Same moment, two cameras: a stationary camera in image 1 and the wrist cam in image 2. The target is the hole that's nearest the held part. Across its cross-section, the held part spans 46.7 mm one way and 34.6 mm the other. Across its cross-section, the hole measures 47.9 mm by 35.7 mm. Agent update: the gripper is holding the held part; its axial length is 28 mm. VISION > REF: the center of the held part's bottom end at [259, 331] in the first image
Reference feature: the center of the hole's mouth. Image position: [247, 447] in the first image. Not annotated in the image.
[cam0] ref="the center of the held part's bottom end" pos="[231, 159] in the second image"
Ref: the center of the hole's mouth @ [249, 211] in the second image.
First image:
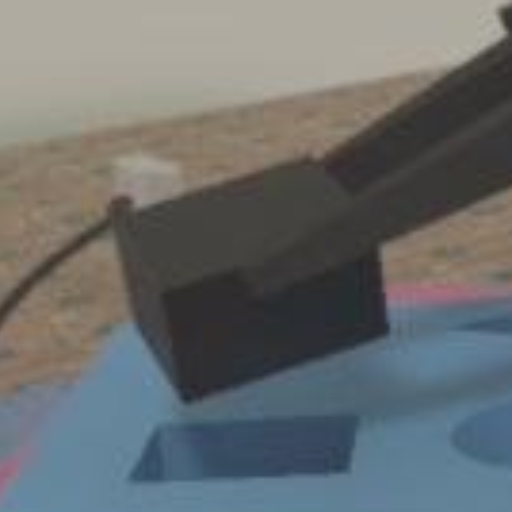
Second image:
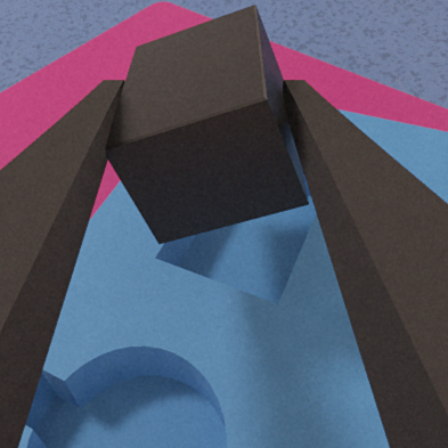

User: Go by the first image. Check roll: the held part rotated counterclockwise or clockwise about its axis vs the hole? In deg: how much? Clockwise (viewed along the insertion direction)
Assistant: 27° counterclockwise

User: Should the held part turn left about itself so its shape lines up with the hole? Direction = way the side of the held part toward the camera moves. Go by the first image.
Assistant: yes

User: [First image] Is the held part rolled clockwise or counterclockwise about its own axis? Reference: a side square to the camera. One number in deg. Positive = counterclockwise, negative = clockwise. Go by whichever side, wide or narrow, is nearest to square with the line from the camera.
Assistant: 15

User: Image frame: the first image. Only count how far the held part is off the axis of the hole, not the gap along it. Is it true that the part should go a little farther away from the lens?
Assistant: Yes

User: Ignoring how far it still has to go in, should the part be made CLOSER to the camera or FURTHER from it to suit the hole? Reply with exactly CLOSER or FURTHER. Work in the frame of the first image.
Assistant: FURTHER

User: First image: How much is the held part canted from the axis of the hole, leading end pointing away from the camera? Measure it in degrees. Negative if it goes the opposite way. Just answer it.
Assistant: 16

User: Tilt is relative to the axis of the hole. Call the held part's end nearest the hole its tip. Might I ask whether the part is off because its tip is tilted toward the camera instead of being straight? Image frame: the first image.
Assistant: No

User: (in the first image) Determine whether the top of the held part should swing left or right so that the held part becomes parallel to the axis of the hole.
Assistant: right

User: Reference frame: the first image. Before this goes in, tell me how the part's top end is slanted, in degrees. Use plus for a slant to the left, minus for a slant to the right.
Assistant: +3°

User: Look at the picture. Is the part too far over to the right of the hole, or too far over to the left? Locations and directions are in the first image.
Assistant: right

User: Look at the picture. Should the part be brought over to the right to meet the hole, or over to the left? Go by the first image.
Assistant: left
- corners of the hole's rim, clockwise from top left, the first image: [157, 424], [361, 413], [347, 473], [125, 484]
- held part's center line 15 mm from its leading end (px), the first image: [249, 272]
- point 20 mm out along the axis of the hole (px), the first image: [237, 361]
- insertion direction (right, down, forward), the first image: [0.12, 0.96, 0.25]
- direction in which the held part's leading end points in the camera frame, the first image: [0.16, 0.85, 0.51]
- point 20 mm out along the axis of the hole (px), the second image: [243, 163]
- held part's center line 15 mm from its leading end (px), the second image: [209, 113]
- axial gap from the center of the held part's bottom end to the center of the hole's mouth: 26.5 mm
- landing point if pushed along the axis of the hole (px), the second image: [240, 226]
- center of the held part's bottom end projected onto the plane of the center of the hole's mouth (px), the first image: [272, 446]
